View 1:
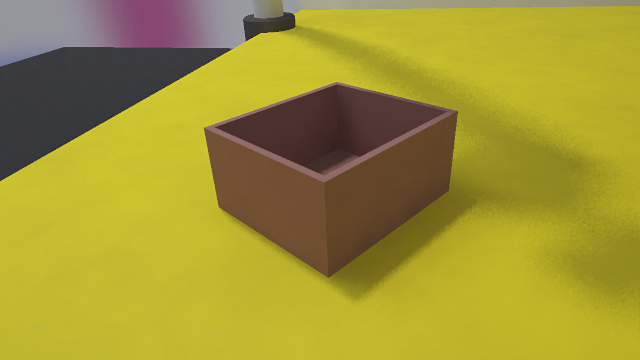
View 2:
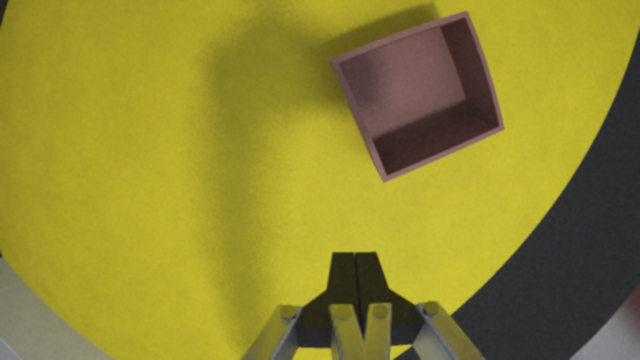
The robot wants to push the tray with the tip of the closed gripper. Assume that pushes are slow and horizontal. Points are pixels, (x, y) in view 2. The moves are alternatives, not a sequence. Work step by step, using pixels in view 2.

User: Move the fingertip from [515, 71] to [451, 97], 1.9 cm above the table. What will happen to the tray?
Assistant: Center of mass: [415, 92]
Looking along the push, its line passes 1.4 cm left of the center of mass.
Pushing on the left turns it clockwise.
Answer: It slides, and turns clockwise by about 15° (seen from above).

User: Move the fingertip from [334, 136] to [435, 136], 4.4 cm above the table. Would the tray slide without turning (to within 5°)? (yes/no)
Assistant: Center of mass: [415, 92]
Looking along the push, its line passes 3.0 cm right of the center of mass.
Pushing on the right turns it counterclockwise.
Answer: no

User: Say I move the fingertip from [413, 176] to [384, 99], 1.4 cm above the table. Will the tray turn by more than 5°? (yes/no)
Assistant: Center of mass: [415, 92]
Looking along the push, its line passes 2.4 cm left of the center of mass.
Pushing on the left turns it clockwise.
Answer: yes

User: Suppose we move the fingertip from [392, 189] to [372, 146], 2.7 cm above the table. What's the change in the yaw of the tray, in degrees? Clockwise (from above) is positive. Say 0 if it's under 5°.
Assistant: Center of mass: [415, 92]
Looking along the push, its line passes 4.9 cm left of the center of mass.
Pushing on the left turns it clockwise.
Answer: 17
